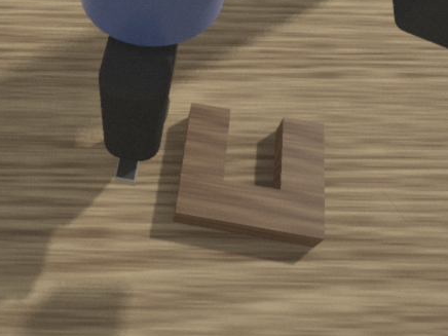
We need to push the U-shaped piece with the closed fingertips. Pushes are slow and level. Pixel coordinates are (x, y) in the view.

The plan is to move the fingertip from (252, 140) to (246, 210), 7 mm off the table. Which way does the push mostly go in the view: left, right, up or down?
down

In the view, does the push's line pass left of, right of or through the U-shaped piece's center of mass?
Through it

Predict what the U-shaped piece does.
It slides along with almost no turn.
